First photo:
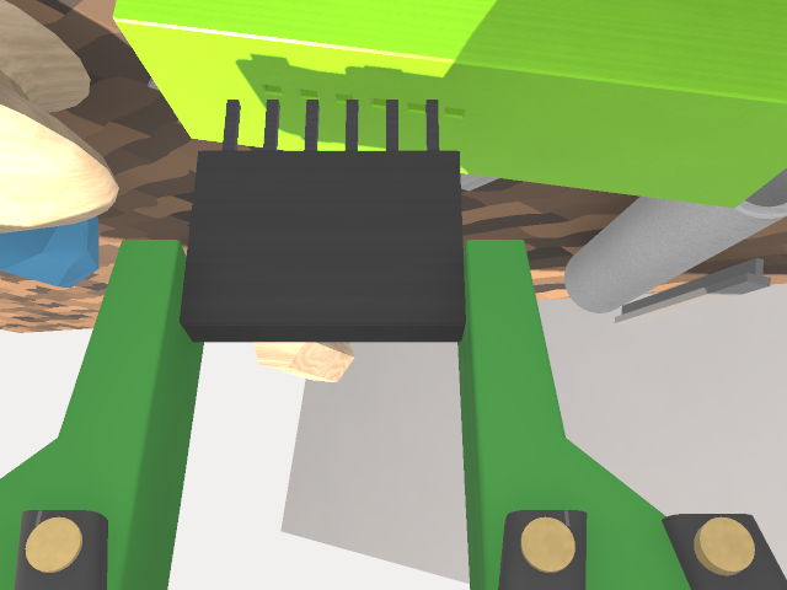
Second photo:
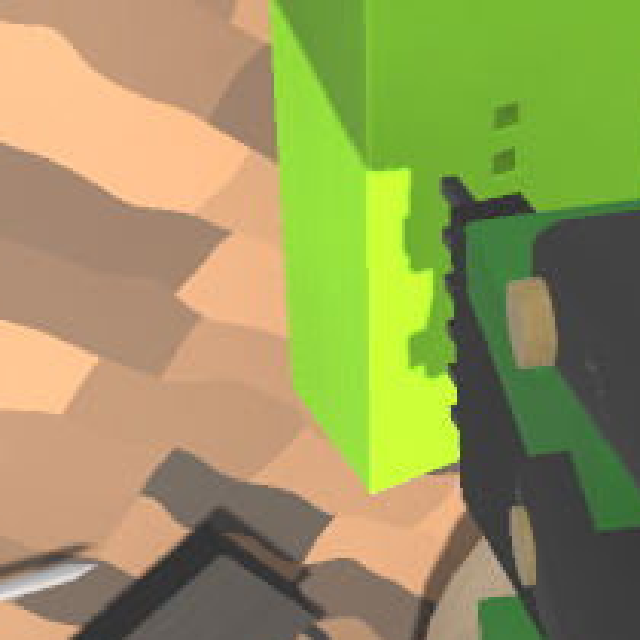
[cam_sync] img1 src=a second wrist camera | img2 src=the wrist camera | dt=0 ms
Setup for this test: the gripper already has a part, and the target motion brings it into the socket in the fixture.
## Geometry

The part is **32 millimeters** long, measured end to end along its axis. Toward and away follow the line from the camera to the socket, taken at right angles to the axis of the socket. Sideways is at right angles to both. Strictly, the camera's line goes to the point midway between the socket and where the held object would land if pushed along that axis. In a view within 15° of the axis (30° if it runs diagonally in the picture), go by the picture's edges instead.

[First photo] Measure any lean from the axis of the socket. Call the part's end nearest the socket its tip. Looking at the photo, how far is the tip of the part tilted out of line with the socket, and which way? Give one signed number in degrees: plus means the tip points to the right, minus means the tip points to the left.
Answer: -6.5°
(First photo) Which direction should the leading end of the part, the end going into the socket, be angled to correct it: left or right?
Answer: right
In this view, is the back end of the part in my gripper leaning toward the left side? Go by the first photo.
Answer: No
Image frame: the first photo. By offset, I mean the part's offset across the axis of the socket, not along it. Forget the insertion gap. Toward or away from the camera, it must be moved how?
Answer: Away from the camera
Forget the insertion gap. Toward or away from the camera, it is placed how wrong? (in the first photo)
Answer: Too much toward the camera
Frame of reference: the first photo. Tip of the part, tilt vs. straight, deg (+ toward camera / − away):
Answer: -12.1°
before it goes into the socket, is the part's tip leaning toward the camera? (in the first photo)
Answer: no
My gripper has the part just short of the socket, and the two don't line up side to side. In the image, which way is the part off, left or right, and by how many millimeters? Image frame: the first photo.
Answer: Left, 3.9 mm
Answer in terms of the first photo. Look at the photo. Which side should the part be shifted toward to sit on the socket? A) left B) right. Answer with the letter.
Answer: B
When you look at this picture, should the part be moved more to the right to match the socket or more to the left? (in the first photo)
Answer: right
